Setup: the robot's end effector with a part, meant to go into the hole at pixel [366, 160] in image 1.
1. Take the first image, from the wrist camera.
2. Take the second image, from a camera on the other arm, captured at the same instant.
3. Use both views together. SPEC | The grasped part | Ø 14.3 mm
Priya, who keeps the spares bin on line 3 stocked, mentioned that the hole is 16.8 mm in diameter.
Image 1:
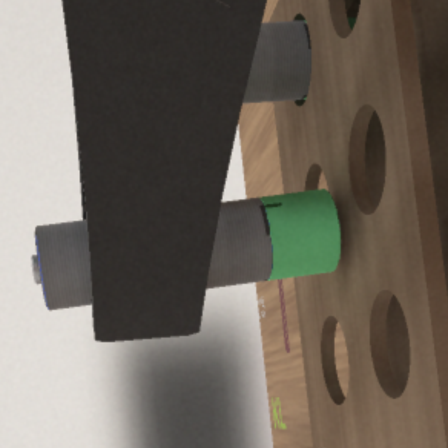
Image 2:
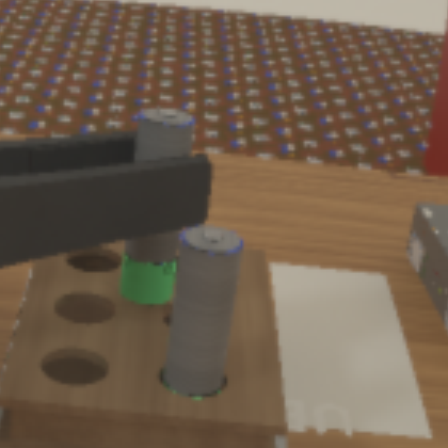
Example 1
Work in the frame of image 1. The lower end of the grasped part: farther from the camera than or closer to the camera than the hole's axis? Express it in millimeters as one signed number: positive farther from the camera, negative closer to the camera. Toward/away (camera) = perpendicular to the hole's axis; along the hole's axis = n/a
13.4
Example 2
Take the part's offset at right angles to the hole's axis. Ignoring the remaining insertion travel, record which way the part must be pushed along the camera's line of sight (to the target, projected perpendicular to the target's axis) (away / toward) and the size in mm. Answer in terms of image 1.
Toward, 13.4 mm
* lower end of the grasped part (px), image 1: (329, 230)
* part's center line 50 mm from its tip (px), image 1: (40, 268)
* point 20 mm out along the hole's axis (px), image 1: (240, 169)
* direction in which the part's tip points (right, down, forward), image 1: [0.99, -0.14, 0.08]
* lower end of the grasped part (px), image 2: (145, 293)
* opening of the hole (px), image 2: (85, 307)
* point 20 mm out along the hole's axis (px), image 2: (90, 240)
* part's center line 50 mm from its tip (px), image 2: (167, 115)
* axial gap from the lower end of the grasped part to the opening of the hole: 2.2 mm
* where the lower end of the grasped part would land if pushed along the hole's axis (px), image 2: (144, 300)
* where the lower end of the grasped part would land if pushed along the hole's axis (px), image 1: (341, 229)
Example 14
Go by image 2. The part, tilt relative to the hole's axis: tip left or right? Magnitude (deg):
left, 2°
